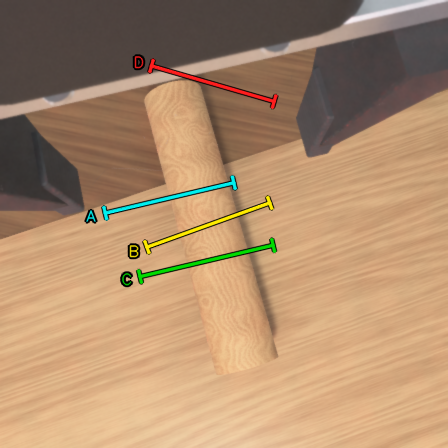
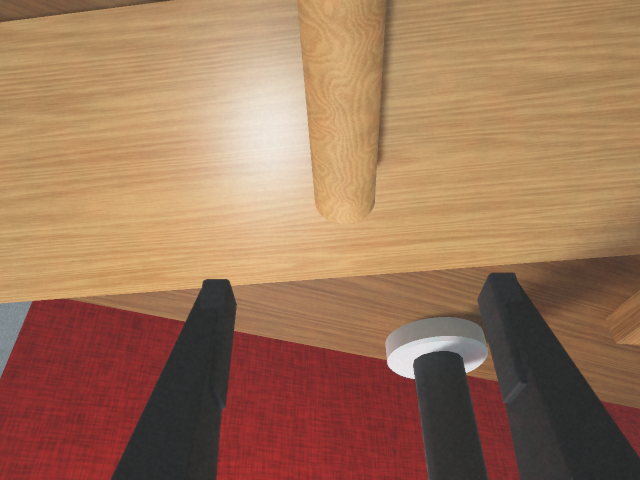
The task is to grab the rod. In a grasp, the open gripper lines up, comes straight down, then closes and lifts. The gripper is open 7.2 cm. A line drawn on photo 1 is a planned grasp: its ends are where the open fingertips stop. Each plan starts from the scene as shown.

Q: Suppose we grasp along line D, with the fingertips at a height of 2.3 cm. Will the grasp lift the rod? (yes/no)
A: no

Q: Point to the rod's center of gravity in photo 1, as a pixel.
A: (208, 223)

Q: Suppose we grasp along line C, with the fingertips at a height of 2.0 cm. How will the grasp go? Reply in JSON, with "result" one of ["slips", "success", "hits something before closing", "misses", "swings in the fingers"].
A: {"result": "success"}
